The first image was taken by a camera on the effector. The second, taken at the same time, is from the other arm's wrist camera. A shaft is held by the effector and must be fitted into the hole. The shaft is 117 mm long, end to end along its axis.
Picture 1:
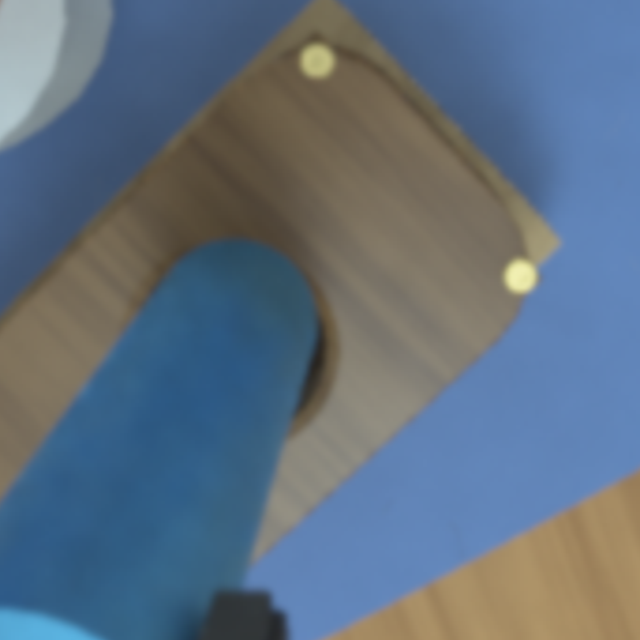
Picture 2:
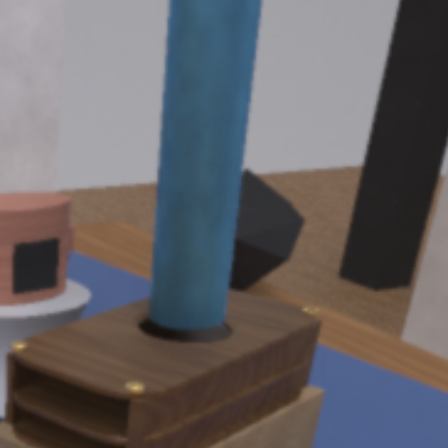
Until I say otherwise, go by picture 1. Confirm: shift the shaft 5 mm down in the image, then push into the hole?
No. Tilt the shaft's tail end 3° right and 2° up in the image, pivoting on its tip. Then make that move, and slide it straight in.
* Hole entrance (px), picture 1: (229, 349)
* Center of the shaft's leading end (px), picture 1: (236, 318)
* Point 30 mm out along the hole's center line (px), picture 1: (207, 407)
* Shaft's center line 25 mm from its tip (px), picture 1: (210, 370)
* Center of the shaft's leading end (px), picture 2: (186, 315)
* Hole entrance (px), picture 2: (184, 325)
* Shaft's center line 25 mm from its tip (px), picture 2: (193, 241)
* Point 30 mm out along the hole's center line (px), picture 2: (197, 233)
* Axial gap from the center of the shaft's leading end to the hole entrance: 2 mm
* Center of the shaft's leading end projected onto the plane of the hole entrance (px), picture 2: (185, 319)
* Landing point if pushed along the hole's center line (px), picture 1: (236, 316)
